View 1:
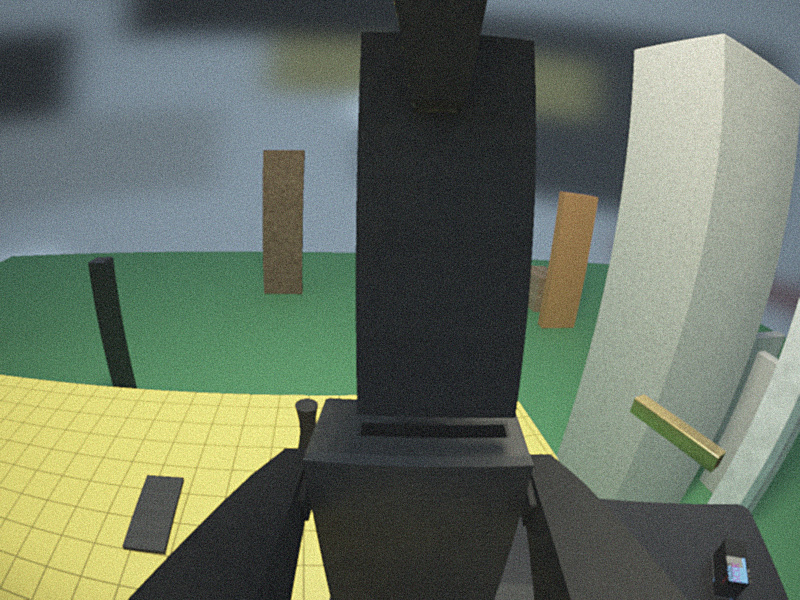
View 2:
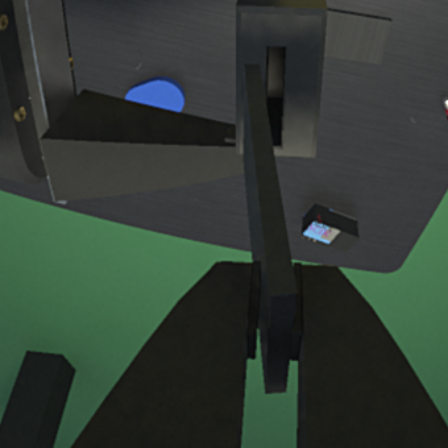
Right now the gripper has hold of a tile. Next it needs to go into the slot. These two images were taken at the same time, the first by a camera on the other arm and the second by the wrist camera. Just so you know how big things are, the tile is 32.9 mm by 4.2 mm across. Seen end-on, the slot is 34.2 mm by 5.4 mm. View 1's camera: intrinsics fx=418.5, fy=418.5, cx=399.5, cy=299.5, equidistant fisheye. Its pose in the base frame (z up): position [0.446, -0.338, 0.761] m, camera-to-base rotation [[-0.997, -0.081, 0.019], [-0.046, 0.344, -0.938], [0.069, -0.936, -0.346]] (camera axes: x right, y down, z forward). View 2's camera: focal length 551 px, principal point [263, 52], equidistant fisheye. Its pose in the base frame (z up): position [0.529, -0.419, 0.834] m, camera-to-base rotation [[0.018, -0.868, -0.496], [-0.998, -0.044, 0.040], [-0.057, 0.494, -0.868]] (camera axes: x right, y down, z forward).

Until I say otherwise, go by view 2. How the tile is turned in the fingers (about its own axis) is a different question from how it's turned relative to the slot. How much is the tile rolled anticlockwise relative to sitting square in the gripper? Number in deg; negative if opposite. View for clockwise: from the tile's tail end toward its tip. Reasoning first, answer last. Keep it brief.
Across its tip, its midline runs from [243, 115] to [258, 115]
Square in the fingers, that would run from [243, 115] to [258, 115]
So it's rolled about 0°
Answer: 0
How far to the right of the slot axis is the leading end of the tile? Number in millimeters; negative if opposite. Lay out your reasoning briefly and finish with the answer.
Tip at [250, 115], slot at [274, 100]
Gap along the axis ≈ 9.1 mm
Pushed straight in, it lands at [252, 99]
Its miss has a component of 21.6 px to the left
Scale that way ≈ 3.41 px/mm
Offset = 21.6 / 3.41 = 6.3 mm
Answer: -6.3
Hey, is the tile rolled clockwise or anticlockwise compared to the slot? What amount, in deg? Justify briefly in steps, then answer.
Across its tip, its midline runs from [243, 115] to [258, 115]
Matched to the slot, that would run from [243, 115] to [258, 115]
So it's rolled about 0°
Answer: 0°
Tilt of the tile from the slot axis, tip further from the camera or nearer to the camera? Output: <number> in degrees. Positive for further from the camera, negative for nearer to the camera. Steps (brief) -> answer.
If it were straight, the tile would be seen about 33° from end-on
It's seen about 33° from end-on
Its tail end leans 33 - 33 = 0°
Answer: 0
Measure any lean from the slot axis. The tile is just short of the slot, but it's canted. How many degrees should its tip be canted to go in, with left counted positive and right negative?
-7°
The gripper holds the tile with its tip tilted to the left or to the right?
The tip is tilted to the left.
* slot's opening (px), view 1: [434, 429]
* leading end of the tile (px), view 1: [436, 413]
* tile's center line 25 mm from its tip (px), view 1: [442, 296]
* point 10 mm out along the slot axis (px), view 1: [436, 393]
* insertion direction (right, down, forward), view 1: [-0.01, 0.94, 0.33]
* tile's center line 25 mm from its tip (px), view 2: [257, 171]
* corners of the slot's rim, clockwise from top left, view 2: [266, 47], [286, 48], [281, 147], [263, 147]
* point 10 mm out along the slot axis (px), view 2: [273, 118]
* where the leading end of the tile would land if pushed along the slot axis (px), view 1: [434, 446]
